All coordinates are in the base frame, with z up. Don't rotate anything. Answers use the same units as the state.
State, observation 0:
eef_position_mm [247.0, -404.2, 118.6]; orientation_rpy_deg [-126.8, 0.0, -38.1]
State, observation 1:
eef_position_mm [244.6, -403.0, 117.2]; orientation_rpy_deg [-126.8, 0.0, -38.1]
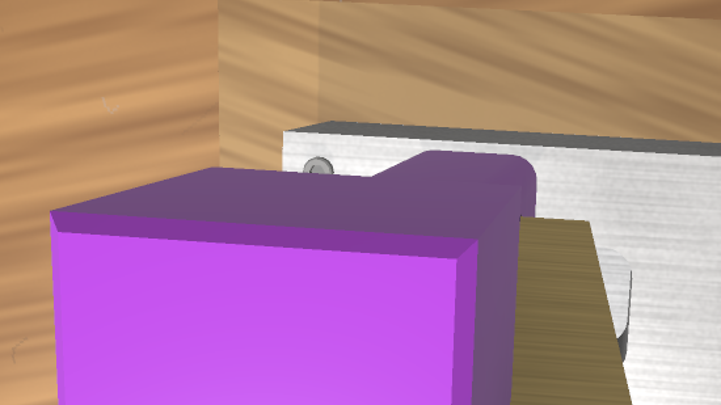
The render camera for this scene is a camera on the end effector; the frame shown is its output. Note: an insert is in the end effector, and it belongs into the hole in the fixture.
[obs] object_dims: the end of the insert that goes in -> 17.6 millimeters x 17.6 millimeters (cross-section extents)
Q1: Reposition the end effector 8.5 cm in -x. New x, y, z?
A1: [159.6, -403.0, 117.2]

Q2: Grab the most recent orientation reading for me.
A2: [-126.8, 0.0, -38.1]

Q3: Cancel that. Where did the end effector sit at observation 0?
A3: [247.0, -404.2, 118.6]
